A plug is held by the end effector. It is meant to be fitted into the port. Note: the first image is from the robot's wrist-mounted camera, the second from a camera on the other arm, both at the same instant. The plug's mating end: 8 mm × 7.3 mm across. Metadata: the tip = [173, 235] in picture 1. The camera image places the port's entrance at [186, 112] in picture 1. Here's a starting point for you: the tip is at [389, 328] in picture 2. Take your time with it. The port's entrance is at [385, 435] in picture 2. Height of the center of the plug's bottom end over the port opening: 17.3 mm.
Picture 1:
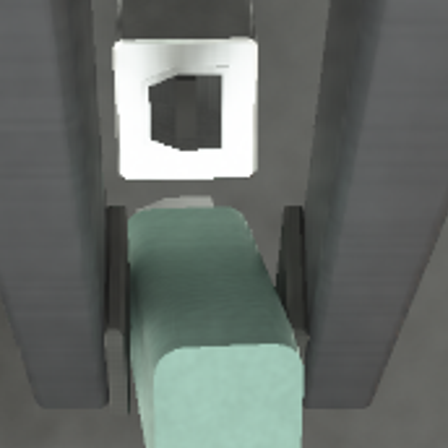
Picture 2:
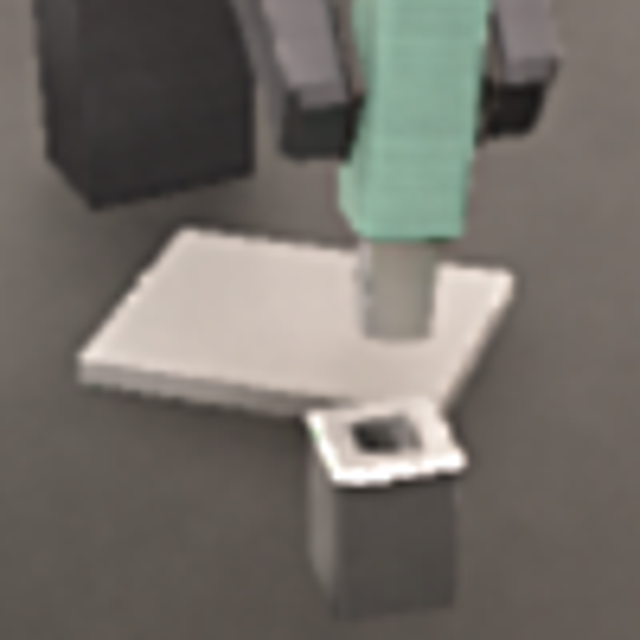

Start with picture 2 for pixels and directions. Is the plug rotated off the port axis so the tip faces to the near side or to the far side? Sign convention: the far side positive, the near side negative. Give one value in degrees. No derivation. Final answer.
-8
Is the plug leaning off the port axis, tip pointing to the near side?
yes
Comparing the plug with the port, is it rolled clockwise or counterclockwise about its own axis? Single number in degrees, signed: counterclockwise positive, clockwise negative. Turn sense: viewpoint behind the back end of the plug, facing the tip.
-1
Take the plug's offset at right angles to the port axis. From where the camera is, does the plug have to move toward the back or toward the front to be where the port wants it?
back
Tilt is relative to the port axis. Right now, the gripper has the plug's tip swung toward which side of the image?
Left
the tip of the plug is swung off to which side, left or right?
left
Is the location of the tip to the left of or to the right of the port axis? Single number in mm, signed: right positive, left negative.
0.2
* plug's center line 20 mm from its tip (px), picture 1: [194, 310]
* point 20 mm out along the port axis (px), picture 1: [186, 189]
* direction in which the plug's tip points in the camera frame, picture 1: [-0.10, -0.45, 0.89]
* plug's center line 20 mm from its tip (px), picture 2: [406, 147]
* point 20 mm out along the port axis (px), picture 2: [388, 280]
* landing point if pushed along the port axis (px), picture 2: [386, 463]
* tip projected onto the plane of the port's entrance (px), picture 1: [174, 166]
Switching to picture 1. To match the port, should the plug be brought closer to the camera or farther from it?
Closer
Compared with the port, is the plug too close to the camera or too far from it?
Too far
